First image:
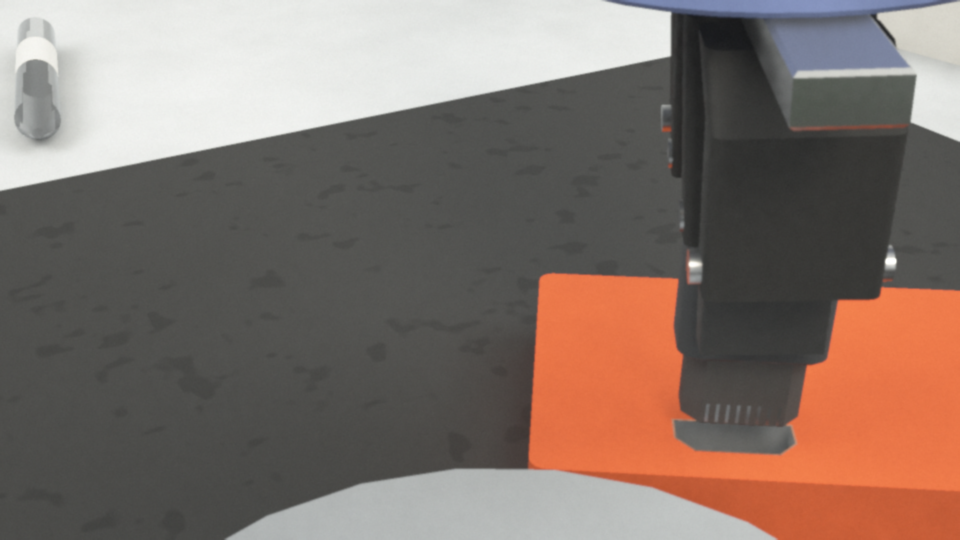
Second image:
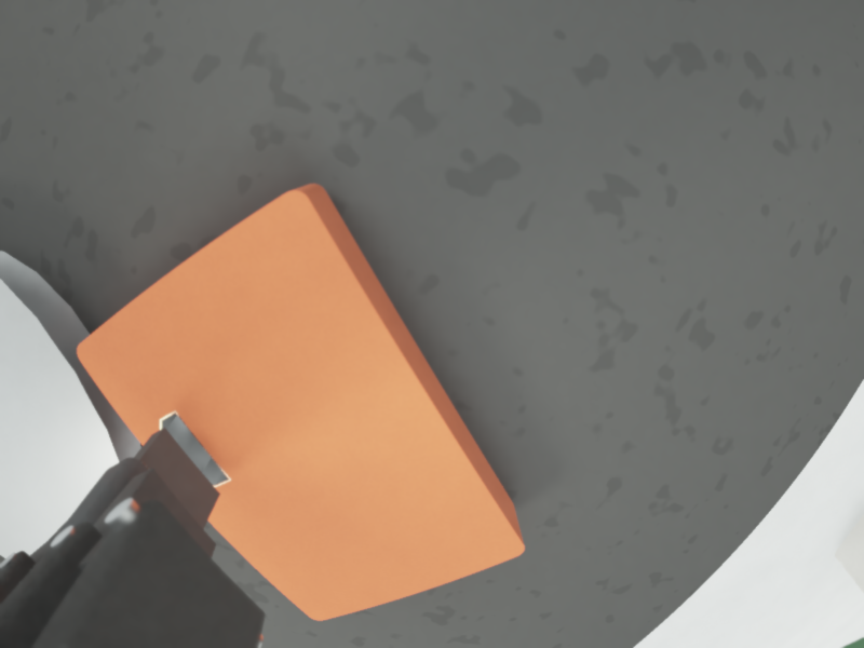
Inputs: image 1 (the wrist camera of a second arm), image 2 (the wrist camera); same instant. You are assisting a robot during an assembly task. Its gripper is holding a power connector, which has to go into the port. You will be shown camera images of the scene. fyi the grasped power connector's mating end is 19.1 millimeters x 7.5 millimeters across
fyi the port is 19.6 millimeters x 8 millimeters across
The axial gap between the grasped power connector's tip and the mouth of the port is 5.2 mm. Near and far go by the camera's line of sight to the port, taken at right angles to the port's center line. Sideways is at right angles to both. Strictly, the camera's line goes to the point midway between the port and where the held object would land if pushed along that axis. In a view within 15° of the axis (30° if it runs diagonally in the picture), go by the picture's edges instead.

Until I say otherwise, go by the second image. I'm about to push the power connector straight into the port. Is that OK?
Yes. It's lined up and straight, so guide it straight in.
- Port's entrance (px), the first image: x=734, y=437
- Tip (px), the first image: x=738, y=412
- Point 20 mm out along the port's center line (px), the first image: x=749, y=336
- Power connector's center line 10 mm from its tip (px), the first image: x=745, y=361
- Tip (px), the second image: x=182, y=466
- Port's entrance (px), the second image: x=190, y=453
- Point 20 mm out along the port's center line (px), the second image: x=154, y=510
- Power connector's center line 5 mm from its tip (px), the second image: x=173, y=480
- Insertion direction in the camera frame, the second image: [-0.03, -0.35, 0.94]
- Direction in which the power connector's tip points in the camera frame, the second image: [-0.03, -0.35, 0.94]
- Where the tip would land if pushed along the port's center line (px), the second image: x=190, y=452
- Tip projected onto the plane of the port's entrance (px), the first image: x=734, y=437
